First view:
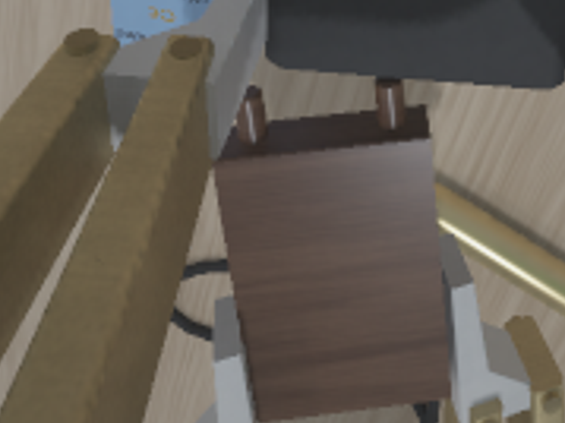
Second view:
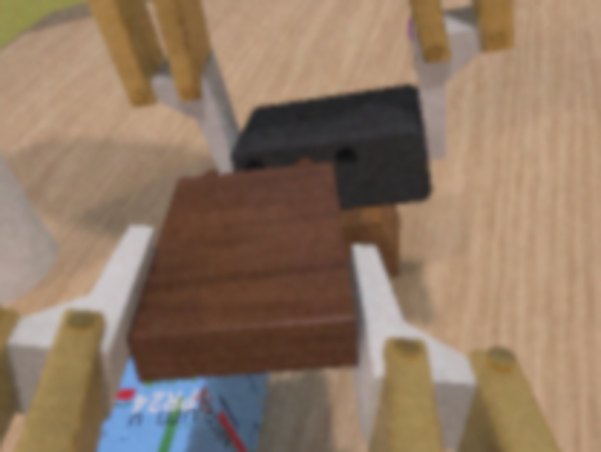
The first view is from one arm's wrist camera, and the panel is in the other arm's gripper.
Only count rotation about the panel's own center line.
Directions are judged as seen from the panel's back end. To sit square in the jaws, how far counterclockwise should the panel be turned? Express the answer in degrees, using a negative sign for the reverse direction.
-12
